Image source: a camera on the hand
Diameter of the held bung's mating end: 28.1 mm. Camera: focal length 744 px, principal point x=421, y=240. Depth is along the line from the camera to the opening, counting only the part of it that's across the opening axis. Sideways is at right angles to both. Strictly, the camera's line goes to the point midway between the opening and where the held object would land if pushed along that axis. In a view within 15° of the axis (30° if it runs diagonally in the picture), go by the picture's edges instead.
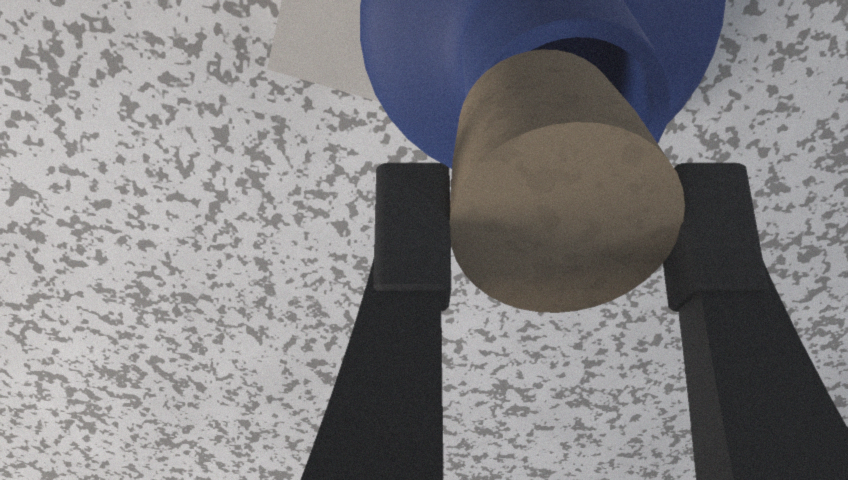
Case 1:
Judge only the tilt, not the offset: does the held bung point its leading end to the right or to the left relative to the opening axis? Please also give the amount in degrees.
0.2 degrees left

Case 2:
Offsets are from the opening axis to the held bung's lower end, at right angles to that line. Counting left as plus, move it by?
-5.2 mm

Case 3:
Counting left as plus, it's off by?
5.2 mm

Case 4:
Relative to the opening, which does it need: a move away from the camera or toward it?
away

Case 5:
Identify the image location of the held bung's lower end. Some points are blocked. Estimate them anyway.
x=537, y=124

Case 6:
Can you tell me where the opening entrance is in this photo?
x=569, y=116

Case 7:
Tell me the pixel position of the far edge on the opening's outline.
x=588, y=182

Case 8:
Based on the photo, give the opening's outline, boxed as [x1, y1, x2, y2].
[486, 37, 653, 186]

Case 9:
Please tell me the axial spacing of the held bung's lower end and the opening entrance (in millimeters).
12.0

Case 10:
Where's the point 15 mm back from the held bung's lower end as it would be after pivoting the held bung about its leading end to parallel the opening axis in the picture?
x=551, y=175

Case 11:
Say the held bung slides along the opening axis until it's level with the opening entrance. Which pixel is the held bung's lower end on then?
x=528, y=91
